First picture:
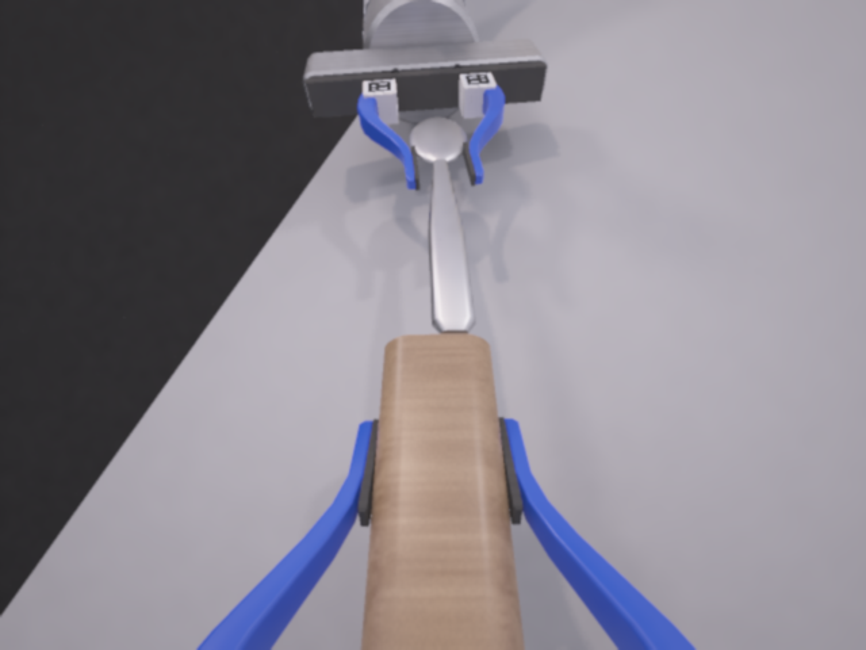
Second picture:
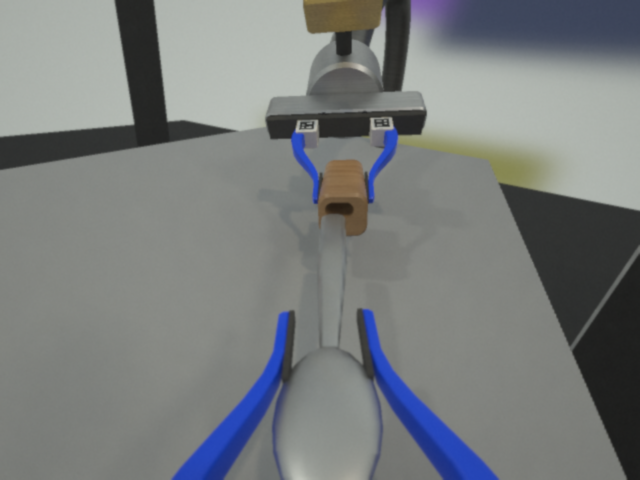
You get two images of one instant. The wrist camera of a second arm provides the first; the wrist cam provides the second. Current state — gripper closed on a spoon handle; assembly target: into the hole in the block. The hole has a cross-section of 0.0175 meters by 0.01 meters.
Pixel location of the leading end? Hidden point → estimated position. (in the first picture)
(454, 333)
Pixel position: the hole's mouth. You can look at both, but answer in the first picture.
(444, 351)
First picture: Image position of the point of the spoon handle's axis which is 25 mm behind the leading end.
(449, 275)
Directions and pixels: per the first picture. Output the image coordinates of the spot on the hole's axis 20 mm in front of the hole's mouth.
(442, 299)
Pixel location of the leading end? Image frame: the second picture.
(333, 217)
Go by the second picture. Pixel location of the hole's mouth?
(339, 210)
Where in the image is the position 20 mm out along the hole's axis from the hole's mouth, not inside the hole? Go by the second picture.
(338, 225)
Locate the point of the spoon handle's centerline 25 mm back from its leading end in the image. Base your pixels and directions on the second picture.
(332, 238)
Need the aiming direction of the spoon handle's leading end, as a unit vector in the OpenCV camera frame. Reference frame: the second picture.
[0.05, -0.50, 0.87]
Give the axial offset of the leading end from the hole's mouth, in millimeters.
7.3
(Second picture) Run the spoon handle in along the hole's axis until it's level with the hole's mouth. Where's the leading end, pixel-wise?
(333, 211)
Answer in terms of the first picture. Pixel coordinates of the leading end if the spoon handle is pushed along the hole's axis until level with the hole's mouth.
(455, 353)
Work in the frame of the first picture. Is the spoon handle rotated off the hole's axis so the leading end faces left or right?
Right
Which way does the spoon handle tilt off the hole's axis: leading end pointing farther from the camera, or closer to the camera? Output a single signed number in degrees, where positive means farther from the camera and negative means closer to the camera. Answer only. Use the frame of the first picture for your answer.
0.0
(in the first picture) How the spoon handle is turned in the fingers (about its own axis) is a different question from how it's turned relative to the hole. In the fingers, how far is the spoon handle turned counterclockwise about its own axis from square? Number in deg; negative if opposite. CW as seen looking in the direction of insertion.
1.1
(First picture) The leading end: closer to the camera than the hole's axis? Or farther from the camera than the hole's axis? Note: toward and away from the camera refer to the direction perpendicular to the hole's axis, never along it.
Farther
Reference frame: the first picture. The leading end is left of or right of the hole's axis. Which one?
Right
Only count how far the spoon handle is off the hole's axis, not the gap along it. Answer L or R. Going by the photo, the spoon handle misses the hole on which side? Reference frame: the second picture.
L
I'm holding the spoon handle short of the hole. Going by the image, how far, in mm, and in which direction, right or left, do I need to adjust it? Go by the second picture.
3.2 mm, right
